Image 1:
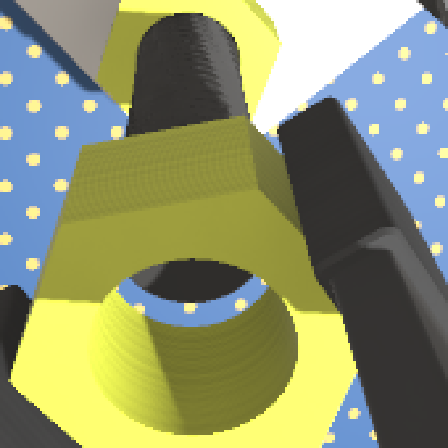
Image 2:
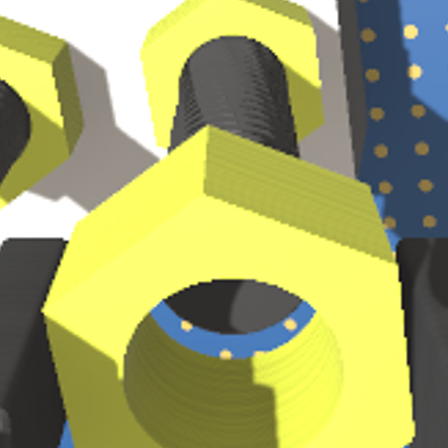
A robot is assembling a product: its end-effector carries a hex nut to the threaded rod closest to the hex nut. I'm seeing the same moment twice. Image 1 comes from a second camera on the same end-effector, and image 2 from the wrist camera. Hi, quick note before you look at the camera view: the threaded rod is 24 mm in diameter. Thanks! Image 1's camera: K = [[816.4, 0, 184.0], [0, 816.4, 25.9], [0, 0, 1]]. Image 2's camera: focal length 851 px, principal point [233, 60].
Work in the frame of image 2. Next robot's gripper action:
It's lined up and straight, so guide it straight on.
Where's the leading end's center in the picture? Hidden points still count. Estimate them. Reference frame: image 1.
[191, 252]
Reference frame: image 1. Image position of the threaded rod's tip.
[190, 238]
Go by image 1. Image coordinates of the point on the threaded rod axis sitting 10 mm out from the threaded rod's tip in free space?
[191, 279]
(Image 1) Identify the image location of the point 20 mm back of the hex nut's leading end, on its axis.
[192, 348]
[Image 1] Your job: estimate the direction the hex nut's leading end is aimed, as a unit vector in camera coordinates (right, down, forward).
[0.00, -0.30, 0.95]
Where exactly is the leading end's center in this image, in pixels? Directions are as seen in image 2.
[233, 278]
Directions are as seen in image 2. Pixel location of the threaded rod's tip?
[233, 265]
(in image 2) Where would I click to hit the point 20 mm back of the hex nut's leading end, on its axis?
[233, 374]
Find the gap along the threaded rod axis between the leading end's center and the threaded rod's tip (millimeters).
3.6 mm
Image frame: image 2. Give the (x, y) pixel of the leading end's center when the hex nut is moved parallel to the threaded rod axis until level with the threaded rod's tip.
[233, 264]
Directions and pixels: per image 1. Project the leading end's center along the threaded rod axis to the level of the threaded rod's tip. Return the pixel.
[190, 238]
